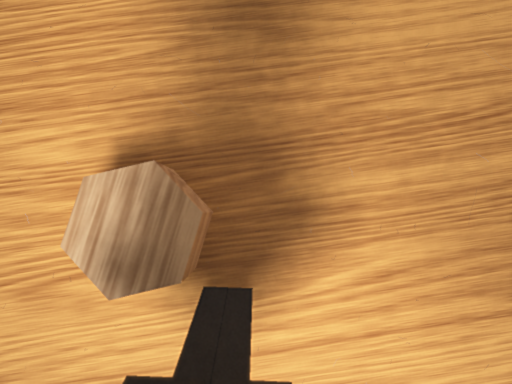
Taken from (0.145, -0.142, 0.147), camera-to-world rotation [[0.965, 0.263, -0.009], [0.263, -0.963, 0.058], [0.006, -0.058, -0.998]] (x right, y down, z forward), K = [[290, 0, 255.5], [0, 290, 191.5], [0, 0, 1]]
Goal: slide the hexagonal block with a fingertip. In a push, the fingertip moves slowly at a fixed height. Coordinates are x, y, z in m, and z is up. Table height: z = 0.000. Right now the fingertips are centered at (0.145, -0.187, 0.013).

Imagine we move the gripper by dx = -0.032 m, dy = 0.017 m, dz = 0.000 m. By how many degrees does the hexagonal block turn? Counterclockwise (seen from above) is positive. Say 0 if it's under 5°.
0

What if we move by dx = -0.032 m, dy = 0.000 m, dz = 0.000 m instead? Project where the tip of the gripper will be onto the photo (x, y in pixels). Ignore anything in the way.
(159, 284)
